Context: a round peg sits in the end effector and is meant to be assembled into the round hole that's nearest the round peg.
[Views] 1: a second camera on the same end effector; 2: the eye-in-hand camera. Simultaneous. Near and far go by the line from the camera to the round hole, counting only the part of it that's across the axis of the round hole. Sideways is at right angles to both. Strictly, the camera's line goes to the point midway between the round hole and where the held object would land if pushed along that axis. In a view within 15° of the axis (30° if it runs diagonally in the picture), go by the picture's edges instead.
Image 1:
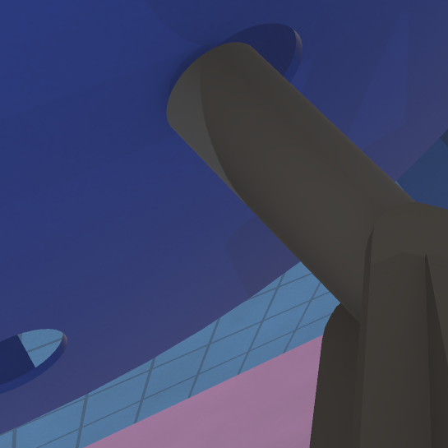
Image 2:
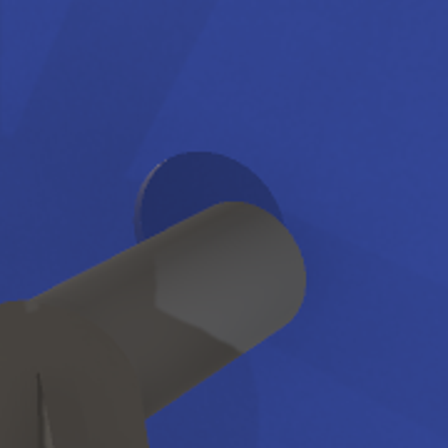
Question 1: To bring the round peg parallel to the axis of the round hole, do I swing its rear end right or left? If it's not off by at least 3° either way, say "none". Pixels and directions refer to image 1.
left
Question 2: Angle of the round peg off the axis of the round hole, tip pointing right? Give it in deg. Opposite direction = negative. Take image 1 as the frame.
-8
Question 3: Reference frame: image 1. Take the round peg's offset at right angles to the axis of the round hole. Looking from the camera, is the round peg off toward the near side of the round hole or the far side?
Near side
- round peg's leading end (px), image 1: [214, 89]
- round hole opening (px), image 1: [246, 76]
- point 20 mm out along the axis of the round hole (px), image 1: [326, 181]
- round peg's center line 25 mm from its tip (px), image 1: [339, 213]
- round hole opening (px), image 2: [206, 232]
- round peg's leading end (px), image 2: [242, 269]
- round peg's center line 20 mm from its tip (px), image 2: [130, 335]
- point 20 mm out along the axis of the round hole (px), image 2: [114, 300]
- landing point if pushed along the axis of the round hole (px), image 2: [247, 265]
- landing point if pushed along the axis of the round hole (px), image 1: [210, 83]
